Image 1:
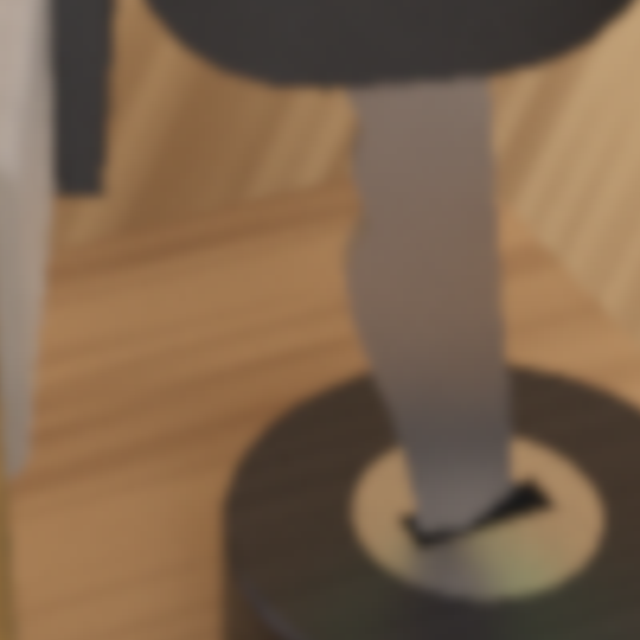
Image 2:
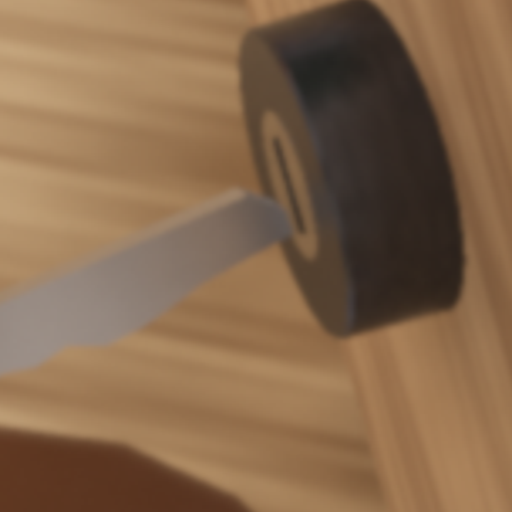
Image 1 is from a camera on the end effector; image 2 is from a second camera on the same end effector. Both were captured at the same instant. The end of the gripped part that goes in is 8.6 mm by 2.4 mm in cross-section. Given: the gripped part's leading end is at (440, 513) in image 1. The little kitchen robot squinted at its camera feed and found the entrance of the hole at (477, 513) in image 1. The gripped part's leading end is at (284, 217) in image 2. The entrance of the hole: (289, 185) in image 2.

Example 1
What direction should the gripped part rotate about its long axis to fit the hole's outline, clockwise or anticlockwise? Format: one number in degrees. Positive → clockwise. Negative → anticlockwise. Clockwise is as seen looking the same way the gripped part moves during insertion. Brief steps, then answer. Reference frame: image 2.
Across its tip, its midline runs from (281, 205) to (288, 229)
Matched to the hole, that would run from (279, 205) to (290, 230)
So it's rolled about 23° clockwise
So: -23
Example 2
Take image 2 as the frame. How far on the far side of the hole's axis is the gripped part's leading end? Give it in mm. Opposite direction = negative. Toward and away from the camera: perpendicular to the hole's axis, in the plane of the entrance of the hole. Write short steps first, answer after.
Image 2: tip at (284, 217), hole at (289, 185)
Image 1: tip at (440, 513), hole at (477, 513)
Let g be the gap along the axis, d the offset away from image 2's camera, and s the offset downward in image 2
s ≈ 2.8 mm
In image 2 it looks 1.2 mm out along the axis: 0.98 g + 0.19 d = 1.2
In image 1 it looks -2.1 mm across the axis (right is positive): -0.52 d - 0.85 s = -2.1
Solving: g = 1.3 mm, d = -0.5 mm
So: -0.5
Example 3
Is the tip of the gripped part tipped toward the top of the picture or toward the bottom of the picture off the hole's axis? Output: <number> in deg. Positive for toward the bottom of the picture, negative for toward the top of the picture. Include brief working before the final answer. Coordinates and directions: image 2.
Tip at (284, 217)
20 mm back along its center line: (88, 303)
If it were straight, that would be at (77, 277)
The difference has a component of 27.5 px toward the bottom of the picture
At about 10.49 px/mm, that's 27.5 / 10.49 = 2.6 mm
Its rear end leans asin(2.6 / 20) = 7° that way, so its tip points toward the top of the picture
So: -7
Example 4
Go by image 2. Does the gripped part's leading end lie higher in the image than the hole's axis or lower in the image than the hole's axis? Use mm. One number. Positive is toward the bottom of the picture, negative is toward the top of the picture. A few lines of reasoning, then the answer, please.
Tip at (284, 217), hole at (289, 185)
Gap along the axis ≈ 1.4 mm
Pushed straight in, it lands at (299, 213)
Its miss has a component of 29.9 px toward the bottom of the picture
Scale that way ≈ 10.63 px/mm
Offset = 29.9 / 10.63 = 2.8 mm
So: 2.8
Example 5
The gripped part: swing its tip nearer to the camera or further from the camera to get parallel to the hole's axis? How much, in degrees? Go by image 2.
Nearer, 4°
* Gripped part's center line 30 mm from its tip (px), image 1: (410, 116)
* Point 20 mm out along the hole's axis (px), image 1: (487, 230)
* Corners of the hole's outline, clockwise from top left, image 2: (272, 138), (278, 136), (306, 233), (299, 233)
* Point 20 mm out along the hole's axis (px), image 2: (82, 245)
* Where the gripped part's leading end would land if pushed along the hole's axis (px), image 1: (440, 531)
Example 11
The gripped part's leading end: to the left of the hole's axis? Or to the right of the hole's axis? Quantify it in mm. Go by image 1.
Left, 2.2 mm
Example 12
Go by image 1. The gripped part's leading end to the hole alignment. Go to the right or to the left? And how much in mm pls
Right, 2.2 mm
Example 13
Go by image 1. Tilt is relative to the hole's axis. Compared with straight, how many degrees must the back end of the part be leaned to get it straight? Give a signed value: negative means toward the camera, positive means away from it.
+8°
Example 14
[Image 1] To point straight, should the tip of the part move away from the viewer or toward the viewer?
toward
